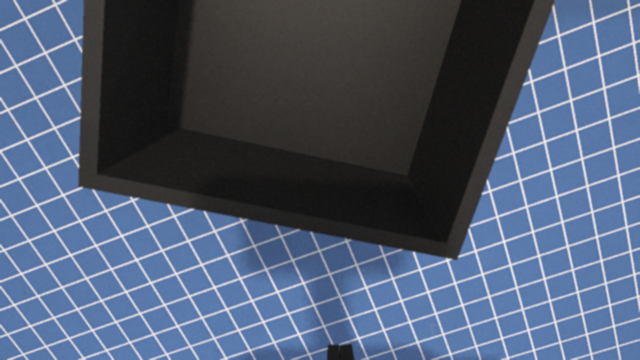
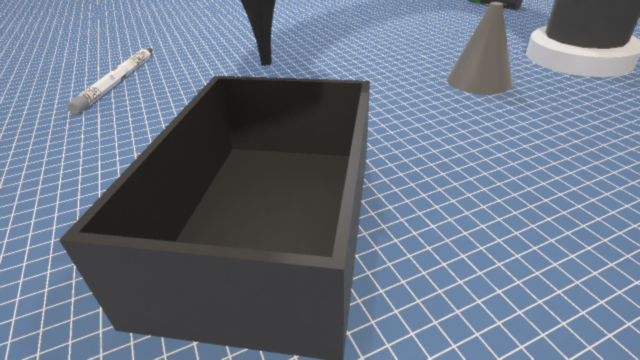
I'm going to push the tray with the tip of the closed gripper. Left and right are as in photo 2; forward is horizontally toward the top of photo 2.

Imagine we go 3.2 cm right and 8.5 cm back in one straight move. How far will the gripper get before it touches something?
About 4.2 cm
